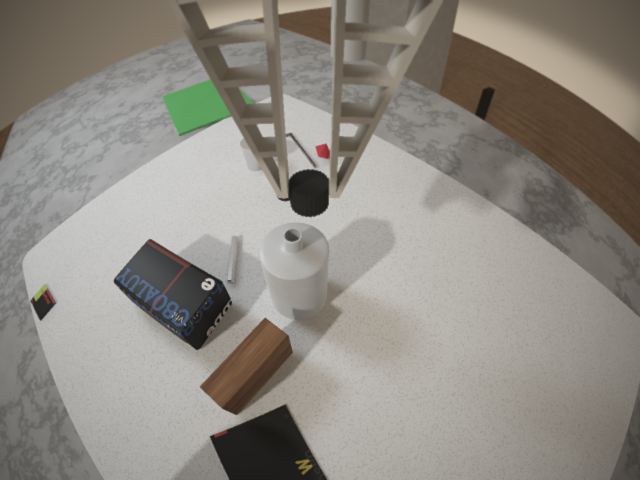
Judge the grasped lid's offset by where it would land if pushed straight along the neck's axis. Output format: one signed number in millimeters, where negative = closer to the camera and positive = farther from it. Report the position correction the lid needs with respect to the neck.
8
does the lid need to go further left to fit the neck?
yes
